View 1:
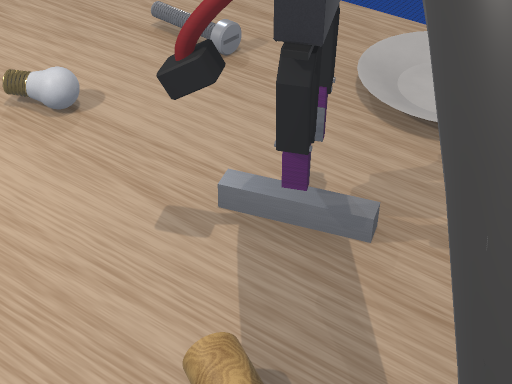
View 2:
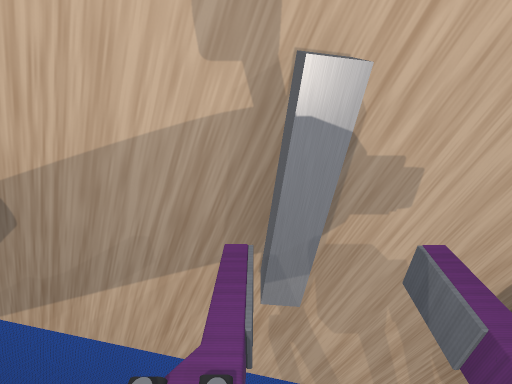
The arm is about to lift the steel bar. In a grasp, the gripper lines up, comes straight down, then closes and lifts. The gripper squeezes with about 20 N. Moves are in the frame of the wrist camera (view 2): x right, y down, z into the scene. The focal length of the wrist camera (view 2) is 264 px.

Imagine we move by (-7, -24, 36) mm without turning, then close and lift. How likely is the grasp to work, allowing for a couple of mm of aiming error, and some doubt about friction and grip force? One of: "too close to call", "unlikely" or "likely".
likely
